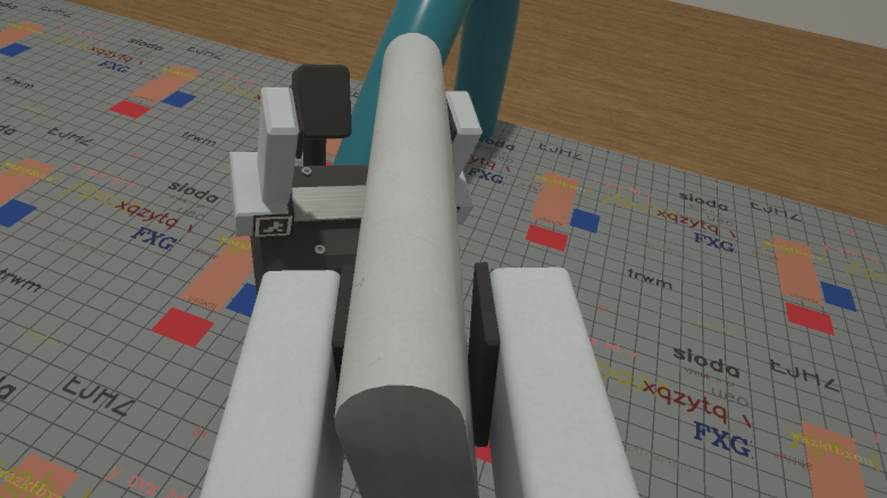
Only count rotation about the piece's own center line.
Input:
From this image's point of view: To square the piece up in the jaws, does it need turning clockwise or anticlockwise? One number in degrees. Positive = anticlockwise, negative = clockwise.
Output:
-7.7

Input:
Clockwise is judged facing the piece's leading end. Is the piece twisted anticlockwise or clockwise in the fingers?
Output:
Clockwise

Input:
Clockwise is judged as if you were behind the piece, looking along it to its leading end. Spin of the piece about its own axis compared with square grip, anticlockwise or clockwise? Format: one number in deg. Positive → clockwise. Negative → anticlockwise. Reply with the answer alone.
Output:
-7.7

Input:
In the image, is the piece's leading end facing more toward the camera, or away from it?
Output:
Away

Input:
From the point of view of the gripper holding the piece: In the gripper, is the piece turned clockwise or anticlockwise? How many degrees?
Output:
Anticlockwise, 7.7 degrees
